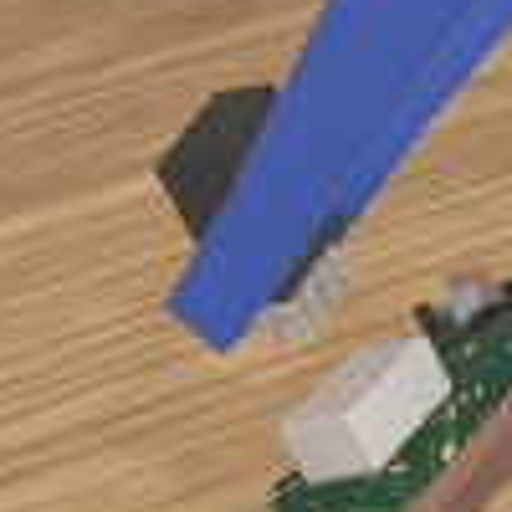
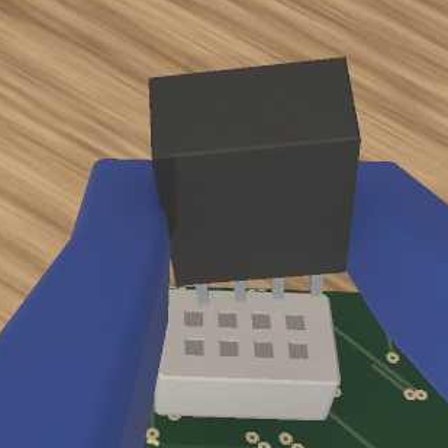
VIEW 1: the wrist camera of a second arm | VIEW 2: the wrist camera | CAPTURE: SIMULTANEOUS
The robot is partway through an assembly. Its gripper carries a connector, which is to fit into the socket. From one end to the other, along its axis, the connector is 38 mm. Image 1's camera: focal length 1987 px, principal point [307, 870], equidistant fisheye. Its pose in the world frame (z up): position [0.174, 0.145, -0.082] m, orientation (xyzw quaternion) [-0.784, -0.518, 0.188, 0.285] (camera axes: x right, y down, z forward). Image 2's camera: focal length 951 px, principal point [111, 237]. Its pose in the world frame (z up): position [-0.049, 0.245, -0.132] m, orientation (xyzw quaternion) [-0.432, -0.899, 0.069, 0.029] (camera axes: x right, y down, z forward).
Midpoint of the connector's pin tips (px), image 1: [314, 313]

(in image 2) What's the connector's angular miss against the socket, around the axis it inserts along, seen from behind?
2 degrees counterclockwise

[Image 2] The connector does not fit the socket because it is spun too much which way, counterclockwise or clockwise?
counterclockwise
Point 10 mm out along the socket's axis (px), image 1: [324, 328]
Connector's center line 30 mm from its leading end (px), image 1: [234, 162]
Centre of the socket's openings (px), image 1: [351, 380]
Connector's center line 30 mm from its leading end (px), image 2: [252, 148]
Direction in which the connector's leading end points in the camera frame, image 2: [0.15, 0.52, 0.84]
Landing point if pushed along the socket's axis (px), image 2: [246, 331]

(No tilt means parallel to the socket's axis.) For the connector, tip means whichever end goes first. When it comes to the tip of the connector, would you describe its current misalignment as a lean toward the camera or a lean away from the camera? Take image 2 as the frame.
Away
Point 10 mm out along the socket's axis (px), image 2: [254, 293]

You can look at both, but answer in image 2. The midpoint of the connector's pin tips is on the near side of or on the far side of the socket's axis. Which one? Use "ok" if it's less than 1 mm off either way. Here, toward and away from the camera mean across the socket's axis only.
ok
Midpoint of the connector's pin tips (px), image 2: [257, 279]
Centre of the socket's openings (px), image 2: [246, 333]
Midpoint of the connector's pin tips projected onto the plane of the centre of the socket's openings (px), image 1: [350, 380]

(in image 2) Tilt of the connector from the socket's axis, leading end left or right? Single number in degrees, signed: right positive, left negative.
7

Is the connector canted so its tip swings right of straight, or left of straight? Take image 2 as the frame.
Right
